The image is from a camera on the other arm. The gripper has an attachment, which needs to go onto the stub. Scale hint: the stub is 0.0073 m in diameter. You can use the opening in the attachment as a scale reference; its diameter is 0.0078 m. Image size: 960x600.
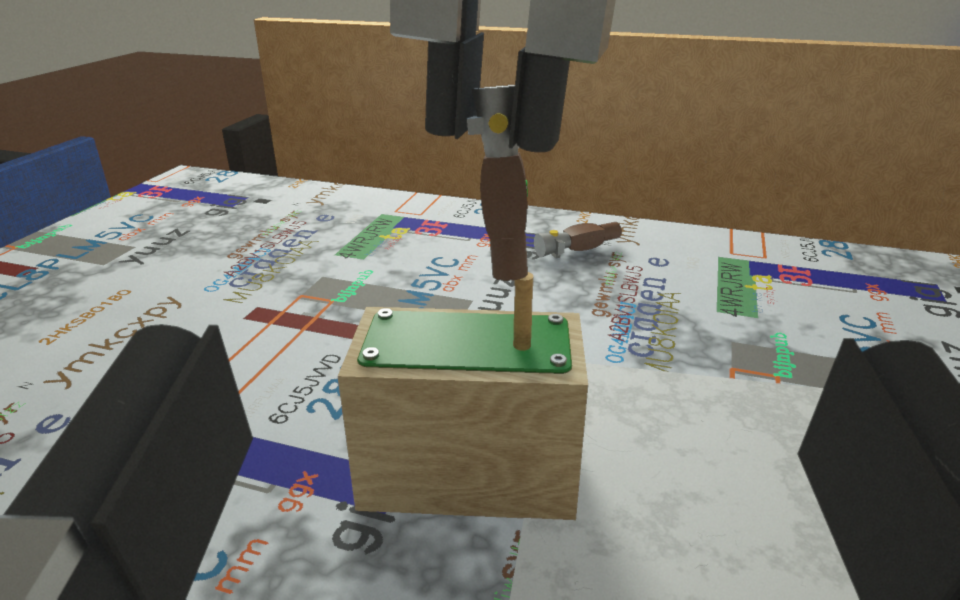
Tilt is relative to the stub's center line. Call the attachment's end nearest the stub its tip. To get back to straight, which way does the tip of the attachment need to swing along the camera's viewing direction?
Away from the camera
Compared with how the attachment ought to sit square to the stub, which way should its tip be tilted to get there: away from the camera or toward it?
Away from the camera
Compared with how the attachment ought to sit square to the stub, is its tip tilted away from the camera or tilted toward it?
Toward it
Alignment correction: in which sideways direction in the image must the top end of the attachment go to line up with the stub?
Right
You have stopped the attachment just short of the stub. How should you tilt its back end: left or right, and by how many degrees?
Right, 5.0°
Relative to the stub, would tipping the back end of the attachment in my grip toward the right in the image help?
Yes
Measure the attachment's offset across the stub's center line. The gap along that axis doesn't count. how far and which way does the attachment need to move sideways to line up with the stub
5.3 mm right
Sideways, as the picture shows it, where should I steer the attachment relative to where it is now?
Further right
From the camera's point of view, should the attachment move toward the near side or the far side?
Toward the far side.
